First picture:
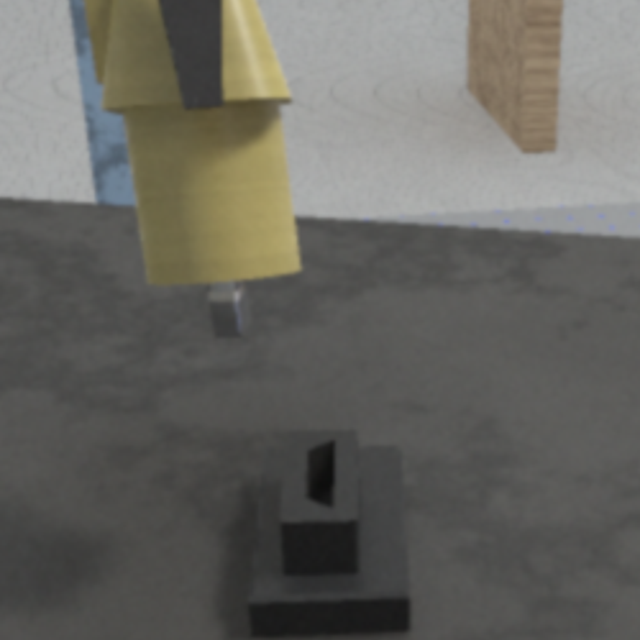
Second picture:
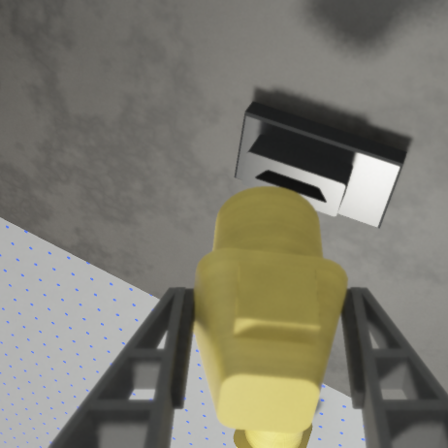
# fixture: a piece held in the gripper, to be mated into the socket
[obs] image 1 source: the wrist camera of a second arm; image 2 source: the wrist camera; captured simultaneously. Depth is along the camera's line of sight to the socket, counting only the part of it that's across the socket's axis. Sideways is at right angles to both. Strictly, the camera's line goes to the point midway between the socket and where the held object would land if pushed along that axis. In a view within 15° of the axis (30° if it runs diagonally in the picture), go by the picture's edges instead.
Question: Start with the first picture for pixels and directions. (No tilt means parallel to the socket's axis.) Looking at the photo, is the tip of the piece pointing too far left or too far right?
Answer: It's pointing too far right.
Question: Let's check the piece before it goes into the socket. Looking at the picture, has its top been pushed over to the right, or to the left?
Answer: Left
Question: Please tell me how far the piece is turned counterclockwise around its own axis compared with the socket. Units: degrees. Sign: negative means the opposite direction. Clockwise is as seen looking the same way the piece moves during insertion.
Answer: 2.1
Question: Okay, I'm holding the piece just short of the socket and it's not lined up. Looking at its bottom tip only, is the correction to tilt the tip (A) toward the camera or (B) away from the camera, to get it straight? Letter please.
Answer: B
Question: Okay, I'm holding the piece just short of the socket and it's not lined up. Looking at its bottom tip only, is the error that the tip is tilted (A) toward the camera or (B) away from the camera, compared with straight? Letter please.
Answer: A
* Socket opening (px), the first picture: (320, 473)
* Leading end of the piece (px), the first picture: (232, 331)
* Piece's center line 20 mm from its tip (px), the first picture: (217, 219)
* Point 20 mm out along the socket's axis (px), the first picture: (316, 381)
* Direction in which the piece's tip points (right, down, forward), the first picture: [0.07, 0.97, 0.25]
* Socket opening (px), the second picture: (291, 184)
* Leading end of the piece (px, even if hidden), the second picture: (267, 204)
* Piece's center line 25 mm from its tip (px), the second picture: (267, 262)
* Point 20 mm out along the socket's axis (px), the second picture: (272, 219)
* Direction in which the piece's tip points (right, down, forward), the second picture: [0.00, -0.57, 0.83]
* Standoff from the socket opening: 31 mm
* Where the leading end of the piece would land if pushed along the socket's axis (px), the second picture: (298, 150)
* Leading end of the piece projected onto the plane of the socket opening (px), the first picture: (244, 475)
